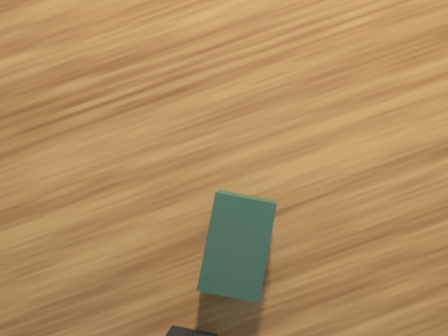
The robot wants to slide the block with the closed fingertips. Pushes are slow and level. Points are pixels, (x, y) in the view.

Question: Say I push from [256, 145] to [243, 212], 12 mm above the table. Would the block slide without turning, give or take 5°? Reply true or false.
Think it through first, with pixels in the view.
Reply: In the view, it goes mostly down.
The center of mass is at [237, 242].
The push's line passes through the center of mass.
Pushing down, through the center of mass, slides it with almost no turn.
Answer: true
